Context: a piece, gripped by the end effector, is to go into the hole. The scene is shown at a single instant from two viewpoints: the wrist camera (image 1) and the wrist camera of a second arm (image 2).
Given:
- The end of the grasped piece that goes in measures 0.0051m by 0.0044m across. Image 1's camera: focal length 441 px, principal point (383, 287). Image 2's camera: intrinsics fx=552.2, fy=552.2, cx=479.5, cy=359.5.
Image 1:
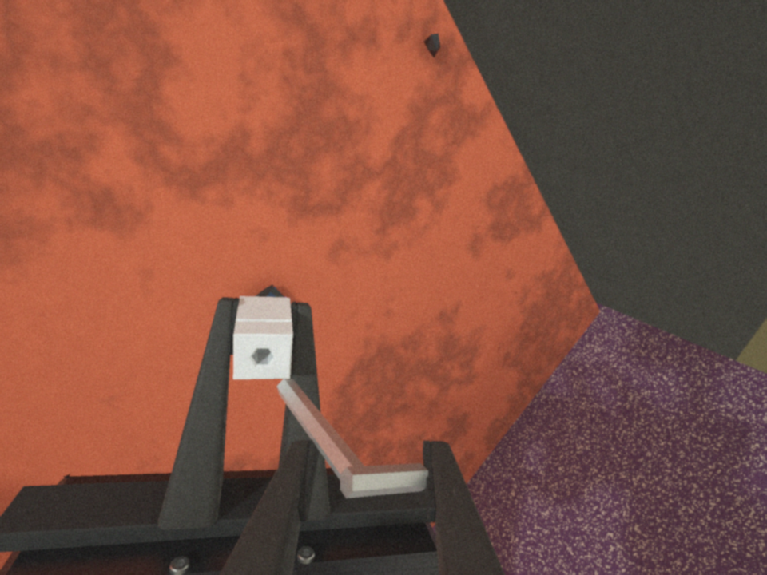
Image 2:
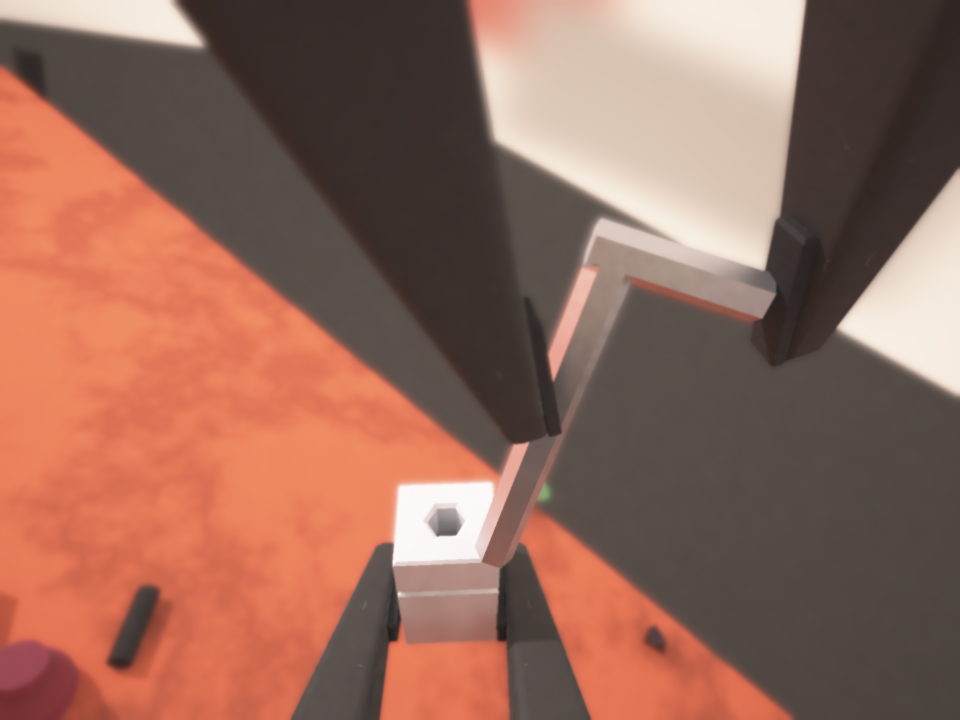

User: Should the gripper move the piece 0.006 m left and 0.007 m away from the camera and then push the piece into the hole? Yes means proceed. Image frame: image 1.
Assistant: No. That move goes the wrong way. Tilt the piece's back end 16° left and 9° away from the camera, pivoting on its tip. Turn it 13° counterclockwise, as seen from its back end. Move the piece 0.006 m left and 0.007 m toward the camera. Then slide it straight in.
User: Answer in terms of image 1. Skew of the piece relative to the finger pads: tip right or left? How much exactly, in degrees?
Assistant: 31° left
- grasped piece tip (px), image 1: (285, 386)
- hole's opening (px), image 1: (262, 357)
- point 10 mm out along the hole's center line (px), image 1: (262, 380)
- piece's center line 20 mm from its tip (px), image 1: (314, 423)
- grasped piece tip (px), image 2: (492, 554)
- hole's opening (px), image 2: (446, 519)
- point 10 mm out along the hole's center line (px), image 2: (444, 473)
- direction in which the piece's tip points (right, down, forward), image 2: [-0.27, 0.85, 0.44]
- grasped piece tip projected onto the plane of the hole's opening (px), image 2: (492, 564)
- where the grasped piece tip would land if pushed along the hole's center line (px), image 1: (285, 381)
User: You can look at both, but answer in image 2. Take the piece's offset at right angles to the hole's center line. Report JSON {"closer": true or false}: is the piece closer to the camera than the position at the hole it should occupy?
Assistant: {"closer": true}
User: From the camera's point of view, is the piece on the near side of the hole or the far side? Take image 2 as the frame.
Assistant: The near side.
